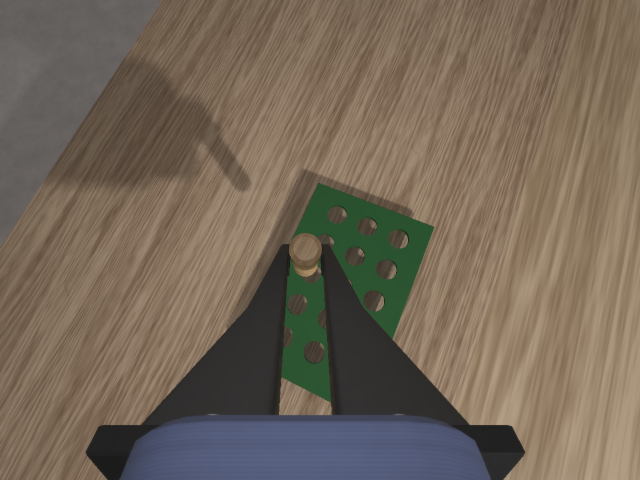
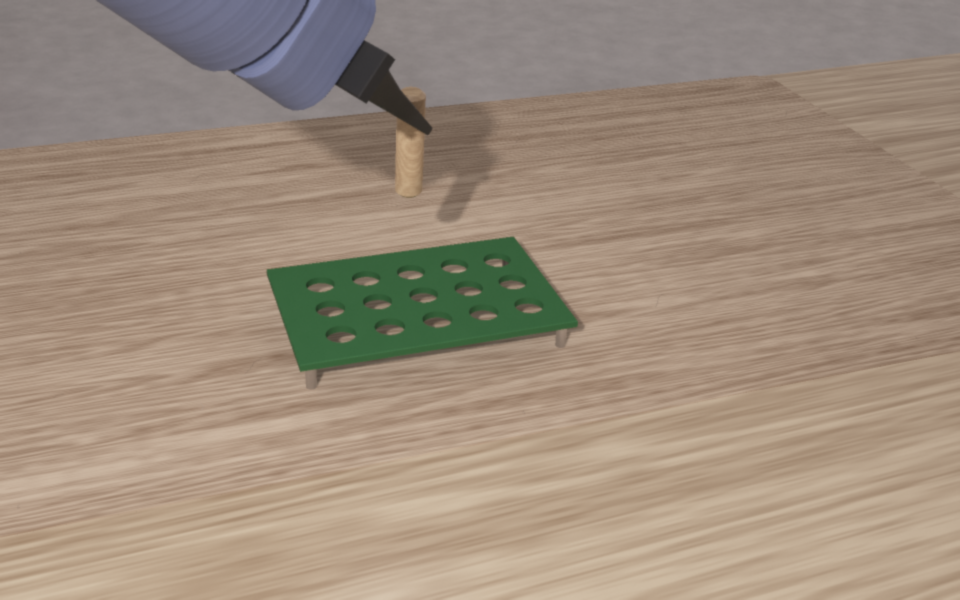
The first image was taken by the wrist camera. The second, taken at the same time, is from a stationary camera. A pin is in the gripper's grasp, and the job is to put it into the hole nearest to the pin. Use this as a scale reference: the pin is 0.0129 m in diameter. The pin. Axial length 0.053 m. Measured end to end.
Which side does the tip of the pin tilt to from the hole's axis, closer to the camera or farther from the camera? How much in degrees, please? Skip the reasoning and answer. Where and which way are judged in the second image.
5 degrees farther
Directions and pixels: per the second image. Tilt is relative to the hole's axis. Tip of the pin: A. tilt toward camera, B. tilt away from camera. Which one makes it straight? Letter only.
A
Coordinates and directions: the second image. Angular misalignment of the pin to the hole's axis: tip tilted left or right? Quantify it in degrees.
2 degrees left
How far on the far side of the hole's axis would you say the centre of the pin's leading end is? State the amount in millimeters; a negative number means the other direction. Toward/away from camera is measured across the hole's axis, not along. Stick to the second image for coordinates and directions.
-1.2
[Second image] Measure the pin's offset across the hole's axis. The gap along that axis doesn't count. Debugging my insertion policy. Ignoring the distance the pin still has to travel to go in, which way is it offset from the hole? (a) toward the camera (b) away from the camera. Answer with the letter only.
a
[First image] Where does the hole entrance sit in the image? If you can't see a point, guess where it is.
[310, 272]
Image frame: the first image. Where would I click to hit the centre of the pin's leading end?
[305, 264]
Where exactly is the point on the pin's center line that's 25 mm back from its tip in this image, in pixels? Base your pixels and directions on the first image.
[305, 258]
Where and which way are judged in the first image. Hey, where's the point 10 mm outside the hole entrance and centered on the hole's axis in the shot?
[309, 270]
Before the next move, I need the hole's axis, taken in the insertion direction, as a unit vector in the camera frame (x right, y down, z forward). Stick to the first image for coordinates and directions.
[0.09, 0.25, 0.96]
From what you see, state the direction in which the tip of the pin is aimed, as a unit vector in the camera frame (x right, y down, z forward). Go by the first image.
[0.00, 0.21, 0.98]
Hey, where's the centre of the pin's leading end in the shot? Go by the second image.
[408, 192]
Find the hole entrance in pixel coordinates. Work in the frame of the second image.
[410, 271]
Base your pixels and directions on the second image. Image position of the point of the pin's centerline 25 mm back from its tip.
[409, 146]
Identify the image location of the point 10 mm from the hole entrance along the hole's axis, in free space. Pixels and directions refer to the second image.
[410, 254]
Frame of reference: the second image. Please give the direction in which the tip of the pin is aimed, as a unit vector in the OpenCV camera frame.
[-0.06, 0.80, 0.60]
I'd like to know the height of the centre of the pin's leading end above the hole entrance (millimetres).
43.9
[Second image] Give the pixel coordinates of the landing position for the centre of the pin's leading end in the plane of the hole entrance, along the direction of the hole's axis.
[408, 273]
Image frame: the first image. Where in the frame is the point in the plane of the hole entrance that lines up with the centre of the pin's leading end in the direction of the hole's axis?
[311, 275]
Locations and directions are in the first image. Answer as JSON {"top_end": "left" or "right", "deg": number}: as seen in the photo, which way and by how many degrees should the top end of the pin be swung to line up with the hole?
{"top_end": "left", "deg": 5}
